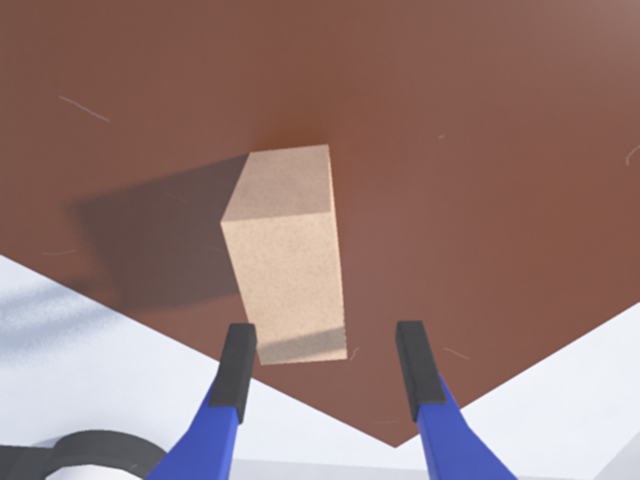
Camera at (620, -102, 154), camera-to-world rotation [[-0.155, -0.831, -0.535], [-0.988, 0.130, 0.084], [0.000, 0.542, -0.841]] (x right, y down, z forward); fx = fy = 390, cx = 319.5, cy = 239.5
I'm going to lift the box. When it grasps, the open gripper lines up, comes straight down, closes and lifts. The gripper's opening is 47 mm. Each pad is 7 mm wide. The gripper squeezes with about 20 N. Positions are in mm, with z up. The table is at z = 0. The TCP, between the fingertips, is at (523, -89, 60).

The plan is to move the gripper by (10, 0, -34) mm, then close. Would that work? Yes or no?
No

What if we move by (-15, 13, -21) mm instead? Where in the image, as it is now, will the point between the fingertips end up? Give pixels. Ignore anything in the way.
(299, 321)

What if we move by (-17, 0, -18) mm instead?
(331, 328)
